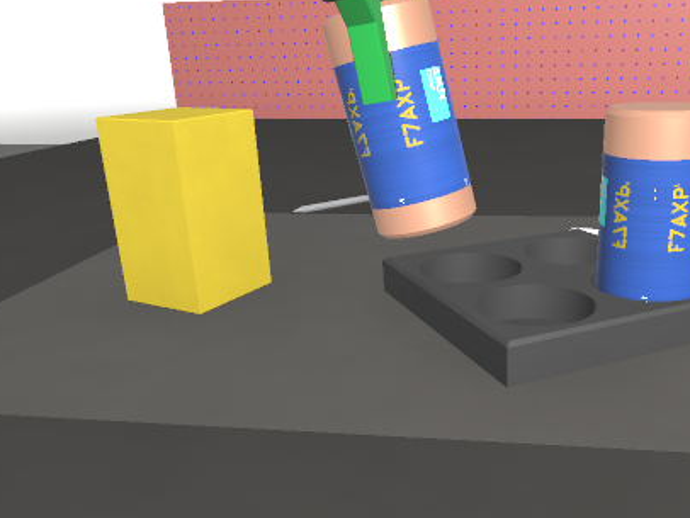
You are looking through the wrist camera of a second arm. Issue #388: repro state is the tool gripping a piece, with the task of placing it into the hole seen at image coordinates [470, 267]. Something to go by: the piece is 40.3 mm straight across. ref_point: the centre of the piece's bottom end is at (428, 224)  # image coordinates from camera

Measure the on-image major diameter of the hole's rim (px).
104 px
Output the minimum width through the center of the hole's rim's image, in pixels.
31 px
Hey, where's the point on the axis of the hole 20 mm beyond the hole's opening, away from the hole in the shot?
(469, 222)
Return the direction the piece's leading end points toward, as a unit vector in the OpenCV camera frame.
[0.24, 0.92, 0.30]
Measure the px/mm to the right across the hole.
2.3
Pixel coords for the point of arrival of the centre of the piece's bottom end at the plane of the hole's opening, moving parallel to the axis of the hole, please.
(430, 280)
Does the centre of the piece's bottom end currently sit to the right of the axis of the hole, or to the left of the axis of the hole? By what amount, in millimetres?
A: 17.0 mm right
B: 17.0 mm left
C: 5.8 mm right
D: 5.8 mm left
B
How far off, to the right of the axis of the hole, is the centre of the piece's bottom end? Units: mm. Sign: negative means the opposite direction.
-17.0
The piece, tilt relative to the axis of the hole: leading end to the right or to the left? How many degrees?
right, 13°
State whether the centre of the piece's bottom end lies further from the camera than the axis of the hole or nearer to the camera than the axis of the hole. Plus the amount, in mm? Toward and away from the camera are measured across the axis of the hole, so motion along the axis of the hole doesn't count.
Can't tell exactly from this view: somewhere between 21.0 mm nearer and 10.0 mm nearer. A closer look or another angle would help.
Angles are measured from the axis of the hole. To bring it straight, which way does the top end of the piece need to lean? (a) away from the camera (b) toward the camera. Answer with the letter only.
b
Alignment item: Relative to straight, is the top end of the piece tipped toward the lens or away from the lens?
The top end is tipped 3° away from the lens.
